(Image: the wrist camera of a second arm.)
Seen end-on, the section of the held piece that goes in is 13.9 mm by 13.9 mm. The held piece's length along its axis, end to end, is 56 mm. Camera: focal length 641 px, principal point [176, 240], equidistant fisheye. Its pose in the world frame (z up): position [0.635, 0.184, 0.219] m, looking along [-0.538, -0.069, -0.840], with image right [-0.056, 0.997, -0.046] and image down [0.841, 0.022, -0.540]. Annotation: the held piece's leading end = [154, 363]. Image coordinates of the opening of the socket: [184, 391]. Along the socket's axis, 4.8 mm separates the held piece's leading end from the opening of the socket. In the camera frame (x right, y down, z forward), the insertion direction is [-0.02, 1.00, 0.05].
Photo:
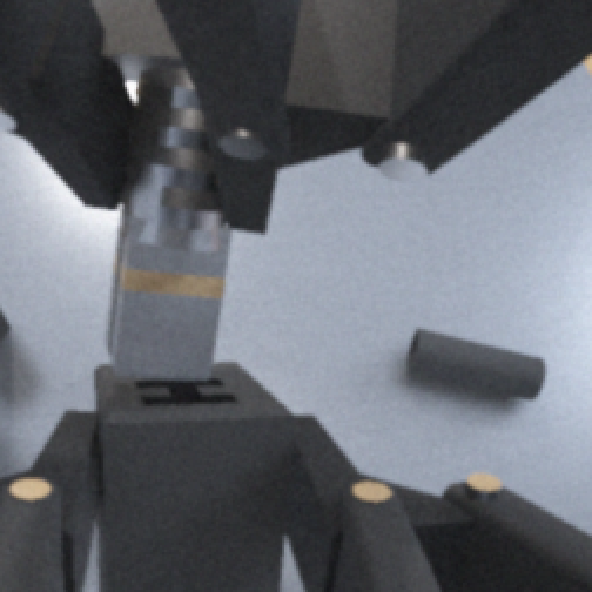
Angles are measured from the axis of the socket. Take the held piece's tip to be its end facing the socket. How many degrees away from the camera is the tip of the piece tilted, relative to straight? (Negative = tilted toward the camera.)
4°
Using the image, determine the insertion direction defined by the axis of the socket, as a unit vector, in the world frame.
[0.82, 0.00, -0.58]
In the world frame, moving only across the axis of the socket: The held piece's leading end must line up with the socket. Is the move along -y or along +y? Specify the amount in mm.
+y, 4 mm
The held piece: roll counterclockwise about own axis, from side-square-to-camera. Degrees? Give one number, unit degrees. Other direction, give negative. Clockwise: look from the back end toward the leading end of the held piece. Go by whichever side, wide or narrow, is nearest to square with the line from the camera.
12
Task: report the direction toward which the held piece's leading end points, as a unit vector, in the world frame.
[0.77, -0.12, -0.63]
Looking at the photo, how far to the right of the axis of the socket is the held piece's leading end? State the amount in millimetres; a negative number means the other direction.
-5
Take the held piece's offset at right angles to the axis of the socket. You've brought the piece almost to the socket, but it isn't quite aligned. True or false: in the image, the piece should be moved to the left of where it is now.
False
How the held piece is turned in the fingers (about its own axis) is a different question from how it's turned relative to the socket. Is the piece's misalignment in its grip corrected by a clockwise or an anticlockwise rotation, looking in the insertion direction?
Clockwise
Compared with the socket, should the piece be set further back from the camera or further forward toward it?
Further back
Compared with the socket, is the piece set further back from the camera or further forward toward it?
Further forward
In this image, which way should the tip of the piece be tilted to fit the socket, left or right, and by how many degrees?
Right, 6 degrees
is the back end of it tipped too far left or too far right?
right
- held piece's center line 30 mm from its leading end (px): [180, 164]
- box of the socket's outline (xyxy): [134, 378, 240, 405]
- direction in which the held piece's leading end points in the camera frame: [-0.13, 0.98, 0.12]
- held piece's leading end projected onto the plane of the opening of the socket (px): [153, 394]
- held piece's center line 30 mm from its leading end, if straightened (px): [157, 162]
